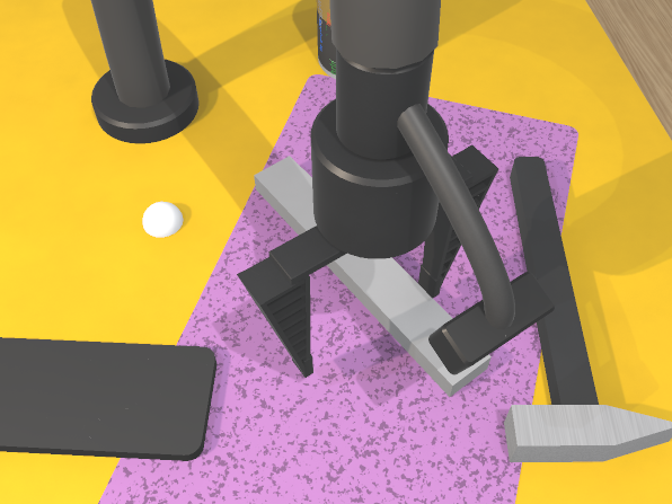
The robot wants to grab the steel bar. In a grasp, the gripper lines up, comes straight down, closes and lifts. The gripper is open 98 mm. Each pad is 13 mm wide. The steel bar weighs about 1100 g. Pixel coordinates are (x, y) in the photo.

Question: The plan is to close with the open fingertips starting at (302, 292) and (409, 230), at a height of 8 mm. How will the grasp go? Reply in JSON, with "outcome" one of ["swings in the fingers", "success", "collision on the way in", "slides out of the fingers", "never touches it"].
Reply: {"outcome": "success"}
